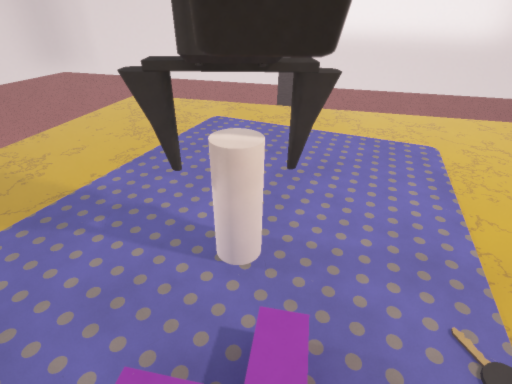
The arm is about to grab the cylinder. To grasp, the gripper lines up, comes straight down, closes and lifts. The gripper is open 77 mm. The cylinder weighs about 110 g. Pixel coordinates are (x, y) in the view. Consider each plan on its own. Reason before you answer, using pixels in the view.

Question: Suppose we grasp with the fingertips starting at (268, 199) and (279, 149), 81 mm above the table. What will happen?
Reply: Way in: clear.
Between the pads: nothing. They close 5 mm to the side of it.
Answer: The fingers miss it, and close on air.

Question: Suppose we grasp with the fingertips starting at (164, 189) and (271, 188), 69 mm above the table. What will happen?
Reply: Way in: clear.
The fingers overlap it by 35 mm from their tips.
They meet a corner or a slope.
That's too steep for friction to hold.
Answer: It slips out as the fingers close.

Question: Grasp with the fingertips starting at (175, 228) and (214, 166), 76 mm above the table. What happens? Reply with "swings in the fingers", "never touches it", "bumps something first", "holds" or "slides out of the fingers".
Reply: Way in: a finger hits the cylinder at (215, 132).
Answer: bumps something first

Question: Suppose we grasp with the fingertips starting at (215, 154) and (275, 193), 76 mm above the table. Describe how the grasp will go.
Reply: Way in: clear.
The fingers overlap it by 28 mm from their tips.
Width at the pads: 38 mm
Once gripped, the pads press on it about 5° from head-on.
Weight: about 110 g
Center of mass: (237, 199), 4 mm horizontally from the middle of where it's gripped
The pads can hold that.
Answer: It's held firmly, and lifts cleanly.

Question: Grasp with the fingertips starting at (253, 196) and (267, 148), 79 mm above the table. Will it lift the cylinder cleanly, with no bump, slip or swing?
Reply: Way in: clear.
The fingers overlap it by 25 mm from their tips.
They meet a corner or a slope.
That's too steep for friction to hold.
Answer: No

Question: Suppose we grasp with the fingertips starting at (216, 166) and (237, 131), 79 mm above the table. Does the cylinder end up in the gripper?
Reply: Way in: a finger hits the cylinder at (212, 135).
Answer: No
